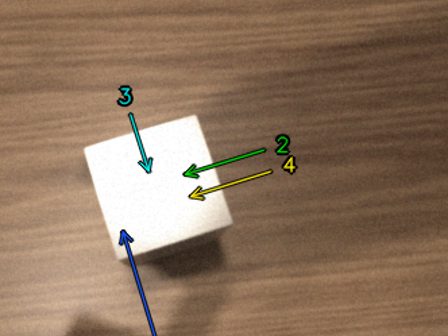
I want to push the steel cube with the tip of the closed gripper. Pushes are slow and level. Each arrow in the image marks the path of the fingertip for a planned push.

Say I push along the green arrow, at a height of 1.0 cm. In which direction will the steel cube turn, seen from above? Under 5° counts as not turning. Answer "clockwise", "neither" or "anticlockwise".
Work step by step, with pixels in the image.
The push goes from (264, 150) to (185, 174).
In the image, it goes mostly left.
The center of mass is at (159, 198). Projected to the push's height, it's at (159, 204).
The push's line passes above the center of mass.
Pushing left, above the center of mass, turns it counterclockwise.
Answer: anticlockwise
